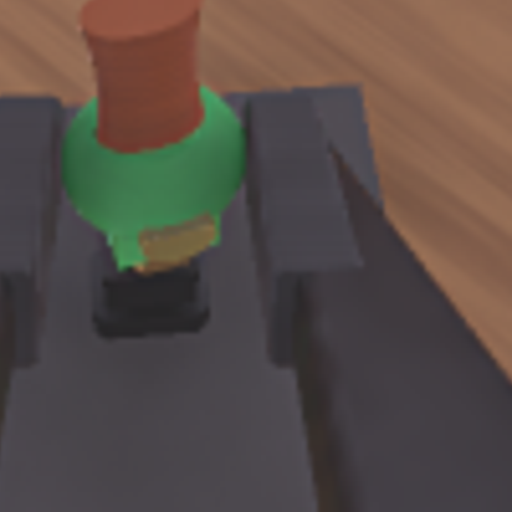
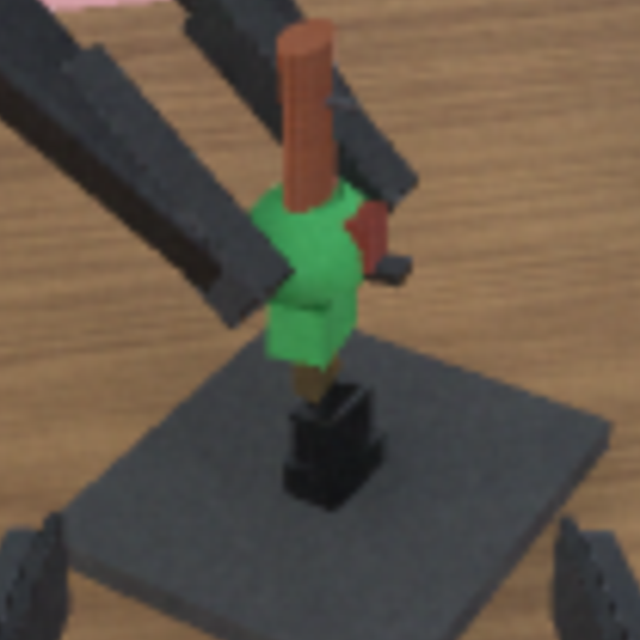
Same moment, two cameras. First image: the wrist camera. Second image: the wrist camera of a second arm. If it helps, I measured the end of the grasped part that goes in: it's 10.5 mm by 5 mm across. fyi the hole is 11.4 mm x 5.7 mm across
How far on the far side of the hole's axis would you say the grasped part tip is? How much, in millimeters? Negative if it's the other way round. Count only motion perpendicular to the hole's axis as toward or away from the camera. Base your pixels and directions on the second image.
-0.1
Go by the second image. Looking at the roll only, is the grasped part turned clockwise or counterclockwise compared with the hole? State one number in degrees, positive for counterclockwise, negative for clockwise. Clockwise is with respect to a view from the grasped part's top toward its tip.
+10
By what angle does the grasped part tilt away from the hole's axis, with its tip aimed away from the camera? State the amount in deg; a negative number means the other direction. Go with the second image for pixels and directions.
-2
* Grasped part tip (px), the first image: [161, 254]
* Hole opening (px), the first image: [149, 250]
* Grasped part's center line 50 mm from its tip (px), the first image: [146, 66]
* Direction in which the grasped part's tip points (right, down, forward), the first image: [0.04, 0.52, 0.85]
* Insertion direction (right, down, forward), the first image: [0.00, 0.52, 0.85]
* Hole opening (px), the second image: [330, 398]
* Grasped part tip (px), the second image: [314, 385]
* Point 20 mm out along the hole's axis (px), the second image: [326, 302]
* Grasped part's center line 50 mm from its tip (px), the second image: [307, 113]
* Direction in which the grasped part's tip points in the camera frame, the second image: [0.00, 0.72, 0.69]
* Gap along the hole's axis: 2.9 mm
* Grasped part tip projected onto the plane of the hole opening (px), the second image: [315, 399]
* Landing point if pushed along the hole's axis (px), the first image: [161, 263]
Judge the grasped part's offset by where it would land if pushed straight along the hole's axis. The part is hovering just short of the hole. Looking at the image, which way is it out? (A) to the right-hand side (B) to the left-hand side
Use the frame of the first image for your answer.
A
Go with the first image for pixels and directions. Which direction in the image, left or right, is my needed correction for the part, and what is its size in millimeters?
Left, 1.8 mm
